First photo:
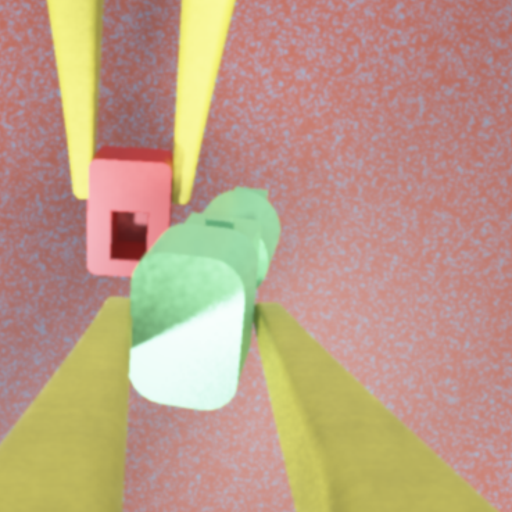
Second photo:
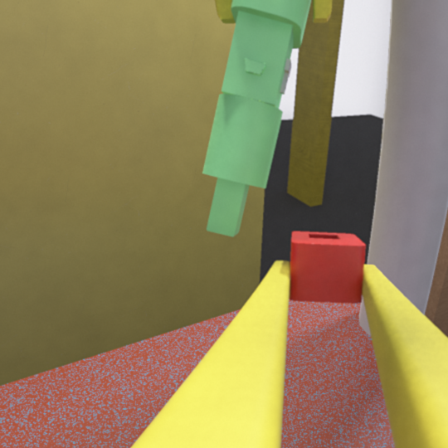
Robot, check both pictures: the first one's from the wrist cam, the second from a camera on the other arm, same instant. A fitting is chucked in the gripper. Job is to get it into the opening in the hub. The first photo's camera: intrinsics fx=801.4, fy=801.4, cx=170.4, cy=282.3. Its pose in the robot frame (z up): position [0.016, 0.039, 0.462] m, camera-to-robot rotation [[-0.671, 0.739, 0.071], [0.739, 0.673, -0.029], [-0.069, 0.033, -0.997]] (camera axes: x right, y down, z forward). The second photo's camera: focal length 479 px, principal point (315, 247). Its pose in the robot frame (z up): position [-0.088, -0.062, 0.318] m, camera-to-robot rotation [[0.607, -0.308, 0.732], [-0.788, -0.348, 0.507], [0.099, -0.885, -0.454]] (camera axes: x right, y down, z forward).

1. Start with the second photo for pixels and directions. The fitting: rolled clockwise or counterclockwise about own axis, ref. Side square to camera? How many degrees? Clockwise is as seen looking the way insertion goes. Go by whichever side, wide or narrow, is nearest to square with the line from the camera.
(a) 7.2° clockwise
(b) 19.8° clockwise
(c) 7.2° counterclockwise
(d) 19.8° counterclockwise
a
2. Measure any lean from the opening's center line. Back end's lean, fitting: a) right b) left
a
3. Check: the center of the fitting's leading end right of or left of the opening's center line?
left
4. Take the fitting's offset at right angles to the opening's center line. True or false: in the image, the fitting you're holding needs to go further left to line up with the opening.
False
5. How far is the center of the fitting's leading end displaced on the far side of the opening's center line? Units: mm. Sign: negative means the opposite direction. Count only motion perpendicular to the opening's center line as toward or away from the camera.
-8.1
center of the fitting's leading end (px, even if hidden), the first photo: (250, 210)
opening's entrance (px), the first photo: (129, 236)
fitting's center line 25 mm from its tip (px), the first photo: (234, 240)
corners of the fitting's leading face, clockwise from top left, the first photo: (237, 187), (267, 190), (263, 233), (233, 229)
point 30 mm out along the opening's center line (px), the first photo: (116, 277)
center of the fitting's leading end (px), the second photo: (223, 232)
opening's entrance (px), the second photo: (323, 236)
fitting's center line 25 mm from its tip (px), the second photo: (241, 150)
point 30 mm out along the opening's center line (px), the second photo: (328, 142)
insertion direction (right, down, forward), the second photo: [-0.05, 0.99, 0.13]
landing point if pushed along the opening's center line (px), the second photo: (223, 235)
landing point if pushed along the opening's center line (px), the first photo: (250, 209)
